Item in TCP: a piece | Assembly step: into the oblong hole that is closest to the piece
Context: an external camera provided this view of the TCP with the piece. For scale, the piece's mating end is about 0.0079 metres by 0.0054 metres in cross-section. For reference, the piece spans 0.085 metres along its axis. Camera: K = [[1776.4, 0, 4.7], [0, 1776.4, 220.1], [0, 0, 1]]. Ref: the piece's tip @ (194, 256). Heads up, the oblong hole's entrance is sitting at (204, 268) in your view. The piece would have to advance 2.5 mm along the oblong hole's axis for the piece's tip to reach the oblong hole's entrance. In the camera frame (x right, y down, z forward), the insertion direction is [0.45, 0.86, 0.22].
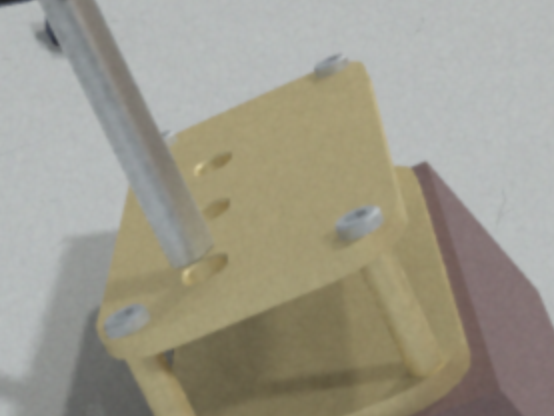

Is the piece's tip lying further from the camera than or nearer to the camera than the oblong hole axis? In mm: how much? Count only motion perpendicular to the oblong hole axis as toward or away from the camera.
Nearer, 0.9 mm
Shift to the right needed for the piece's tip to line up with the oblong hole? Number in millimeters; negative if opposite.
0.6
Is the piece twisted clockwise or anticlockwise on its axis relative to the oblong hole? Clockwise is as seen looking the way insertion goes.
Clockwise
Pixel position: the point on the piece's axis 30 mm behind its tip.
(98, 64)
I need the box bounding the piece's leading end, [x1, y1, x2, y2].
[176, 244, 212, 268]
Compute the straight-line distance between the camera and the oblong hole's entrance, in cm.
24.9 cm
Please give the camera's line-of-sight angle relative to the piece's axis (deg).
73 degrees
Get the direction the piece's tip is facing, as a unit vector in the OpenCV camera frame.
[0.45, 0.86, 0.22]
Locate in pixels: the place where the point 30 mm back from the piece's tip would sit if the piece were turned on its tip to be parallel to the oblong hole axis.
(98, 64)
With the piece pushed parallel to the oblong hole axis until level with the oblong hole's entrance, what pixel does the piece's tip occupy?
(202, 272)
